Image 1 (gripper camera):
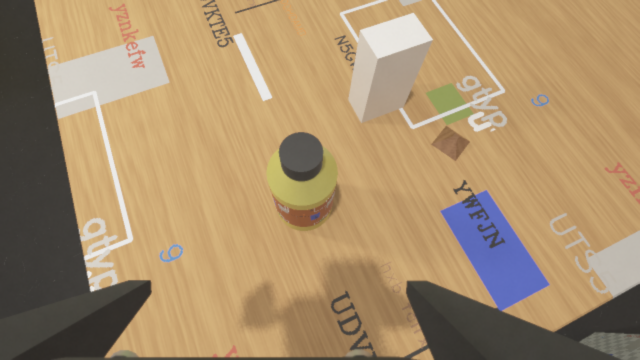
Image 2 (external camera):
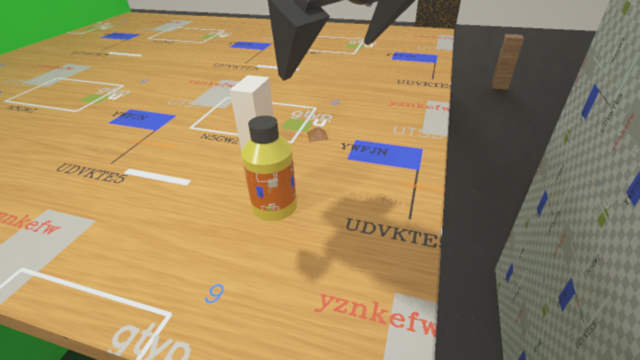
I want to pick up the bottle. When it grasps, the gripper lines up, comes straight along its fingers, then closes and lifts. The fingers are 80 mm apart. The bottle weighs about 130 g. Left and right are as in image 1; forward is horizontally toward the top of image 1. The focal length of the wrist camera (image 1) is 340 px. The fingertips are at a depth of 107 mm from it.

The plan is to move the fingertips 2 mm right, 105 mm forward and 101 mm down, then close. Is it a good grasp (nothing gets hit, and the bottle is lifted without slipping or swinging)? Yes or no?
Yes

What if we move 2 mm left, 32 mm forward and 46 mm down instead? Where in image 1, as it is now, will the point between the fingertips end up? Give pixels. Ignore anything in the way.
[287, 223]

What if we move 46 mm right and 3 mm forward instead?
[423, 277]

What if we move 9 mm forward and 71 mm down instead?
[292, 280]

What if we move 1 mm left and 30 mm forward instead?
[281, 197]
